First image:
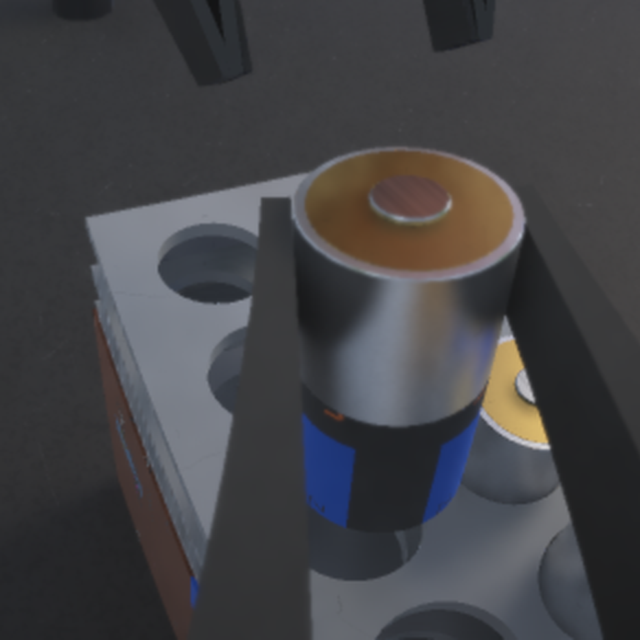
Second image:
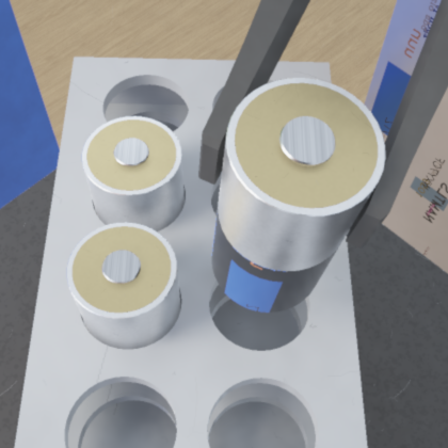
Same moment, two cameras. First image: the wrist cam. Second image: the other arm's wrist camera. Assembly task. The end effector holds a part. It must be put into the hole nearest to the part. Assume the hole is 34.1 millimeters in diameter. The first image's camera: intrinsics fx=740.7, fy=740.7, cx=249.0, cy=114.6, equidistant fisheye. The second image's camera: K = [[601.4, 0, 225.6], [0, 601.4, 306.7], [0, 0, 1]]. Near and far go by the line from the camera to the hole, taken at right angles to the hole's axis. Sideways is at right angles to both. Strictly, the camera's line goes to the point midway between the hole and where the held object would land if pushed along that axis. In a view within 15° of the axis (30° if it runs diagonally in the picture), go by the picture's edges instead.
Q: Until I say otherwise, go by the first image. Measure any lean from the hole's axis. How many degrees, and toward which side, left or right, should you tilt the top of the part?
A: 7 degrees, right
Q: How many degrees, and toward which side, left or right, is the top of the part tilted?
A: 7 degrees, left
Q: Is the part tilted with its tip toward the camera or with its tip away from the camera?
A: It's tilted 3° with its tip toward the camera.
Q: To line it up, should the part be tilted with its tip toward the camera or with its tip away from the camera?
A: Tilt it 3° with its tip away from the camera.
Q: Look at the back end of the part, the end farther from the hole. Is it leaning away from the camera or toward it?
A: Away
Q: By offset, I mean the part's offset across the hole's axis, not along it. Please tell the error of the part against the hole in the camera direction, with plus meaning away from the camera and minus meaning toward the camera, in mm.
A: -2 mm
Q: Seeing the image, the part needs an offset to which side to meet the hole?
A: The left
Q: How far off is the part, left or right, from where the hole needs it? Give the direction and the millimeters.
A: 1 mm right
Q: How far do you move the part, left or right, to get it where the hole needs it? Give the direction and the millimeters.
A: 1 mm left
